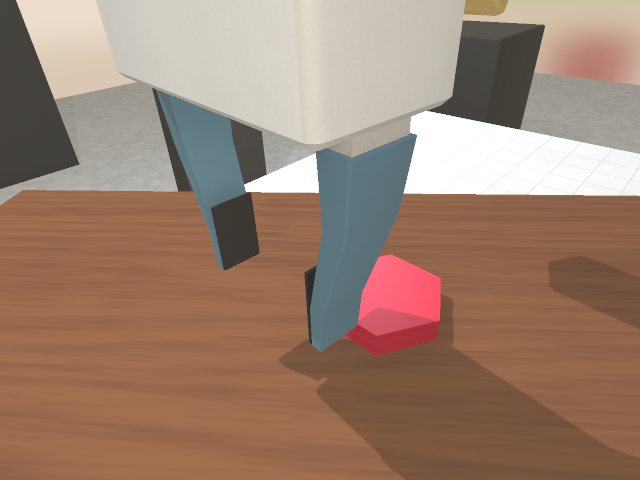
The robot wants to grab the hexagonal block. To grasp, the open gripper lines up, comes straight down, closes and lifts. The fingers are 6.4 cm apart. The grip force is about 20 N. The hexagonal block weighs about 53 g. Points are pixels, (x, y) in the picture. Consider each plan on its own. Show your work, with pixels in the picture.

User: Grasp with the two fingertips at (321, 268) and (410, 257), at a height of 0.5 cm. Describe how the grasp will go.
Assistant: Way in: clear.
The fingers overlap it by 1.1 cm from their tips.
They only catch its edge, so the first finger pushes it aside.
Answer: A finger catches its edge, and pushes it aside.

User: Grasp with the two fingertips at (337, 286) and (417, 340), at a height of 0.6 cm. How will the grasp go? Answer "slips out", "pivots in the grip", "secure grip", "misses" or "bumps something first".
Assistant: Way in: a finger hits the hexagonal block at (428, 323).
Answer: bumps something first
